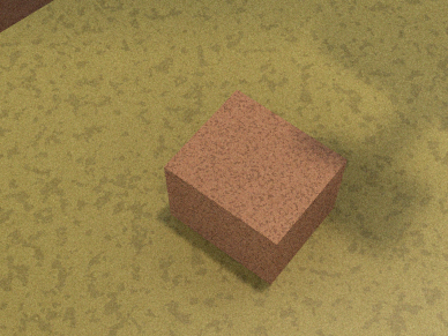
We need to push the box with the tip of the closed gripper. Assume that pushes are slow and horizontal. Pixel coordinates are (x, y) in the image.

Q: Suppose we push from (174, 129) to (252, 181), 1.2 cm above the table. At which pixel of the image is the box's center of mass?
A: (254, 188)

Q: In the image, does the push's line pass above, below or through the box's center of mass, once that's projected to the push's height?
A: Above it

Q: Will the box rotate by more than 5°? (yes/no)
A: yes
